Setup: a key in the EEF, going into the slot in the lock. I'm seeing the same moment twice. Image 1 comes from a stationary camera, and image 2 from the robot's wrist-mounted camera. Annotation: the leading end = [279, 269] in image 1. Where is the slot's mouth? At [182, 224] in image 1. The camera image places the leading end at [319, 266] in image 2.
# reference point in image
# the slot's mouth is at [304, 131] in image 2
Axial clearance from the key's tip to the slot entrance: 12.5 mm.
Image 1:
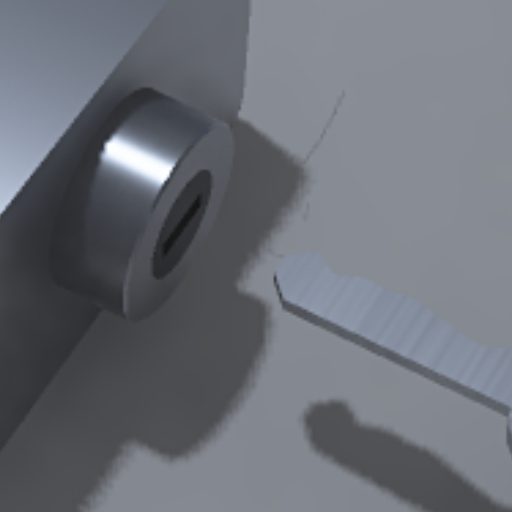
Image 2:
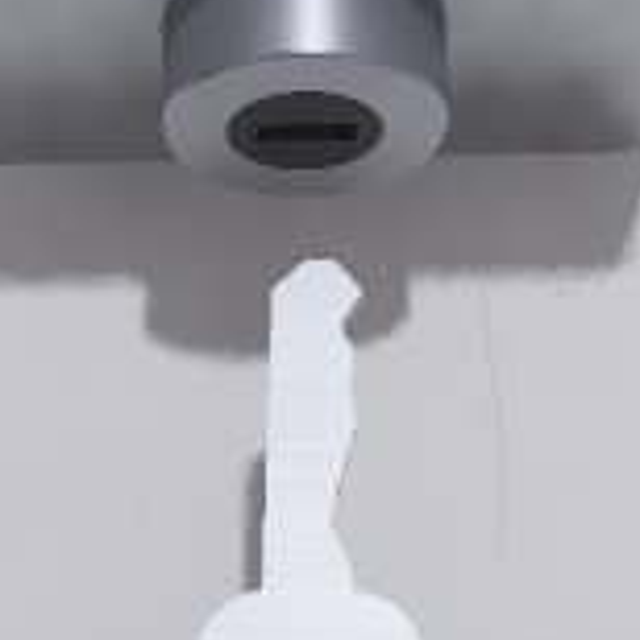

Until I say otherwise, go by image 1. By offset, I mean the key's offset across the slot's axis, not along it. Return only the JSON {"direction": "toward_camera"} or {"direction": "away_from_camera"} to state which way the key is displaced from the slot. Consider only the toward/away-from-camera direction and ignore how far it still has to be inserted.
{"direction": "away_from_camera"}
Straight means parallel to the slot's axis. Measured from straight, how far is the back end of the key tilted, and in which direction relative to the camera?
5°, toward the camera
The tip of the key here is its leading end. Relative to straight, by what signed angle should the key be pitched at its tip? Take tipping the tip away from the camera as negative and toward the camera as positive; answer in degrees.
+5°
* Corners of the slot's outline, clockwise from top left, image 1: [201, 190], [200, 205], [162, 258], [162, 244]
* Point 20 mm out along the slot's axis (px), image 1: [332, 296]
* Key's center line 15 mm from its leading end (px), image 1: [392, 322]
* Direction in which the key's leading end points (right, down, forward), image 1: [-0.84, -0.42, 0.34]
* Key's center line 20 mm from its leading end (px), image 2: [314, 470]
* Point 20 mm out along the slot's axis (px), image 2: [306, 337]
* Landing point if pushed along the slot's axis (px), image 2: [318, 139]
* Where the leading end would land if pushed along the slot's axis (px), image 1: [186, 224]
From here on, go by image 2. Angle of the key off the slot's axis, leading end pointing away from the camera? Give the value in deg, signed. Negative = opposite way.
4
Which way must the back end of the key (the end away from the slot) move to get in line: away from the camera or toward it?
Away from the camera
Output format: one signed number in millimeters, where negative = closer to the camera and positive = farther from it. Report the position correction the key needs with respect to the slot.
-2
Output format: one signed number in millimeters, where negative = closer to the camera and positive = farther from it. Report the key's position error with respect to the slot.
2
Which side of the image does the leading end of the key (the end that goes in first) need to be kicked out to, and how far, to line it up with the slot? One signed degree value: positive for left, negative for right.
2°
